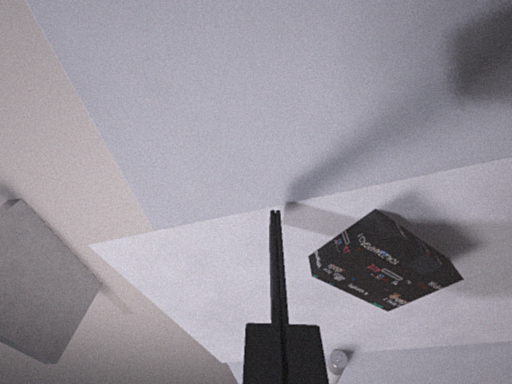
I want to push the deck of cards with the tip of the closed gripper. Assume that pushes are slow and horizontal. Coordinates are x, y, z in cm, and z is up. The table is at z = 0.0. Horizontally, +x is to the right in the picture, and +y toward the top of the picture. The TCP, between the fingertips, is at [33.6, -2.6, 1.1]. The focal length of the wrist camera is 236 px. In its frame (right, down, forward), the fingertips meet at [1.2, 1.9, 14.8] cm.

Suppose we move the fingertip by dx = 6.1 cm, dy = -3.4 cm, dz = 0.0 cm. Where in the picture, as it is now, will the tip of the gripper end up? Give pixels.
[357, 256]

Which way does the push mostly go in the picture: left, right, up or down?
right

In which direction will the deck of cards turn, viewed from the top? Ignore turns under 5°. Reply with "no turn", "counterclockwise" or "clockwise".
no turn

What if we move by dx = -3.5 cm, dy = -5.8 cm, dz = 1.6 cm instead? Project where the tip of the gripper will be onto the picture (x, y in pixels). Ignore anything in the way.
[223, 292]

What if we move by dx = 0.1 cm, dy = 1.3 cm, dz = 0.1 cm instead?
[277, 207]

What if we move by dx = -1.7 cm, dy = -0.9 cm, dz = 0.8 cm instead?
[246, 240]

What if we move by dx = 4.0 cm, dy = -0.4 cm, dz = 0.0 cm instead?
[336, 227]

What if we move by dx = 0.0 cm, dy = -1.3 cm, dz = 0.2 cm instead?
[273, 237]
